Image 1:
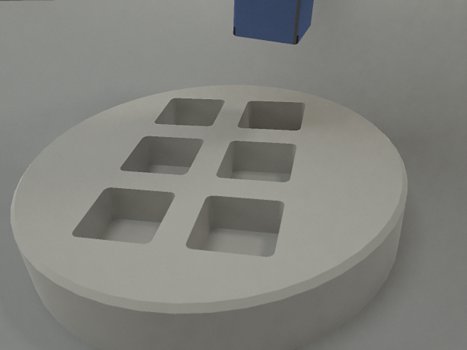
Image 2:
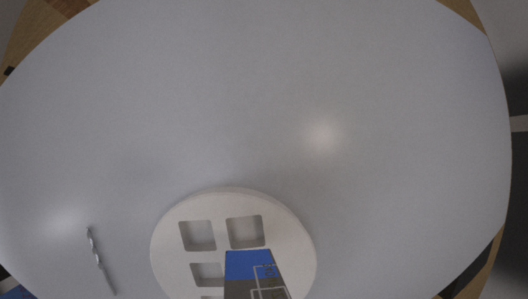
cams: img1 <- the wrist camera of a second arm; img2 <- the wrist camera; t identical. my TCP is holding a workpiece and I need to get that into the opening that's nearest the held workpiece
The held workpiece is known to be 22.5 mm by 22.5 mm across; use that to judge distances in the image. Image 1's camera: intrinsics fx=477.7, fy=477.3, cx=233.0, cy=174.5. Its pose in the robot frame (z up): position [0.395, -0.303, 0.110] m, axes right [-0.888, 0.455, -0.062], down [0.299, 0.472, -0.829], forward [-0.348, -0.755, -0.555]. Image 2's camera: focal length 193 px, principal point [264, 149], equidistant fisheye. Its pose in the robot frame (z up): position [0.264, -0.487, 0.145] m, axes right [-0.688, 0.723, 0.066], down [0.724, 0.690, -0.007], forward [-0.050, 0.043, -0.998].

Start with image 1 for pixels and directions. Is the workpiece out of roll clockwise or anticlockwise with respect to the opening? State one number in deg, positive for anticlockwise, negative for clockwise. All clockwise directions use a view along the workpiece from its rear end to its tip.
-7
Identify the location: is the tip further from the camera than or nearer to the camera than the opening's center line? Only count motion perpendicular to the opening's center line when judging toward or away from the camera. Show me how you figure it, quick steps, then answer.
Image 1: tip at [273, 30], opening at [272, 114]
Image 2: tip at [248, 267], opening at [245, 232]
Let g be the gap along the axis, d the offset away from image 1's camera, and s the offset to the right in image 1
s ≈ 0.7 mm
In image 1 it looks 29.4 mm out along the axis: 0.89 g + 0.45 d = 29.4
In image 2 it looks 18.7 mm out along the axis: 0.41 g - 0.85 d - 0.31 s = 18.7
Solving: g = 35.6 mm, d = -5.1 mm
Answer: Nearer
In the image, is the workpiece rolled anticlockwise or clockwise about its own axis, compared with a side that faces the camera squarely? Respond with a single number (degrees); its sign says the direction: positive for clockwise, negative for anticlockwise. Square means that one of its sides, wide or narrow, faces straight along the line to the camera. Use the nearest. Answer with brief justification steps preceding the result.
Across its tip, its midline runs from [243, 26] to [303, 34]
Square to the camera, that would run from [242, 28] to [304, 32]
So it's rolled about 14° clockwise
Answer: 14
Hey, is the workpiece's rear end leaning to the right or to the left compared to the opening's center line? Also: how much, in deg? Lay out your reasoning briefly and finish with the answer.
Tip at [273, 30]
10 mm back along its center line: [275, 1]
If it were straight, that would be at [272, 1]
The difference has a component of 2.7 px to the right
At about 2.96 px/mm, that's 2.7 / 2.96 = 0.9 mm
Its rear end leans asin(0.9 / 10) = 5° that way, so its tip points to the left
Answer: Right, 5 deg
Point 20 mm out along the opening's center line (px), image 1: [271, 67]
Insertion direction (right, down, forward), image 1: [0.06, 0.83, 0.56]
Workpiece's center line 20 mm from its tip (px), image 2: [252, 291]
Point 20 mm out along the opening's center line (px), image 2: [245, 246]
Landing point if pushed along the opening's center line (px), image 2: [249, 238]
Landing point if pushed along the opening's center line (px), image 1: [274, 120]
